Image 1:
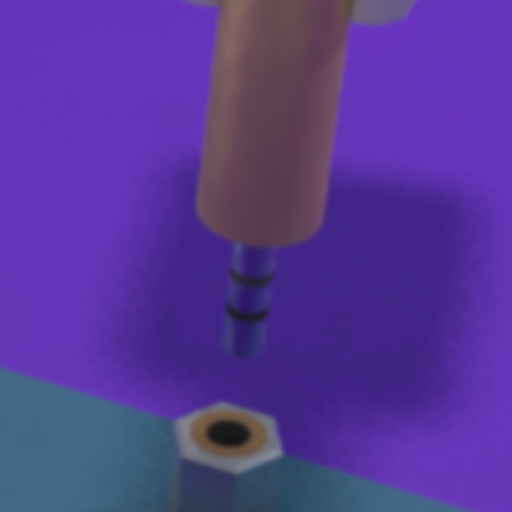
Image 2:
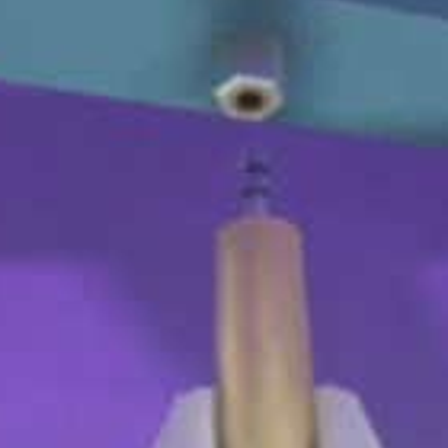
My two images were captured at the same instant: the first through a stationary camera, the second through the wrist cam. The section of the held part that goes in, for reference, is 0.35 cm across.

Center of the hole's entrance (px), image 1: (228, 433)
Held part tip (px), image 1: (241, 351)
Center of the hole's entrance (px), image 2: (249, 100)
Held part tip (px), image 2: (253, 146)
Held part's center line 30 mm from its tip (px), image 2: (263, 367)
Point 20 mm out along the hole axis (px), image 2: (249, 224)
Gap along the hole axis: 8.3 mm
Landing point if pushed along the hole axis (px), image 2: (253, 98)
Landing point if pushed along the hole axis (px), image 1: (235, 431)

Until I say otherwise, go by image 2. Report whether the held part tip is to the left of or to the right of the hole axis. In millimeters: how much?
Right, 0.5 mm

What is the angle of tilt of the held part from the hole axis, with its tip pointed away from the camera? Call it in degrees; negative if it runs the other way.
0

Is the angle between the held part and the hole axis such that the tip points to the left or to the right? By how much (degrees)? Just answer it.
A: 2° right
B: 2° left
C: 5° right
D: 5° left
B
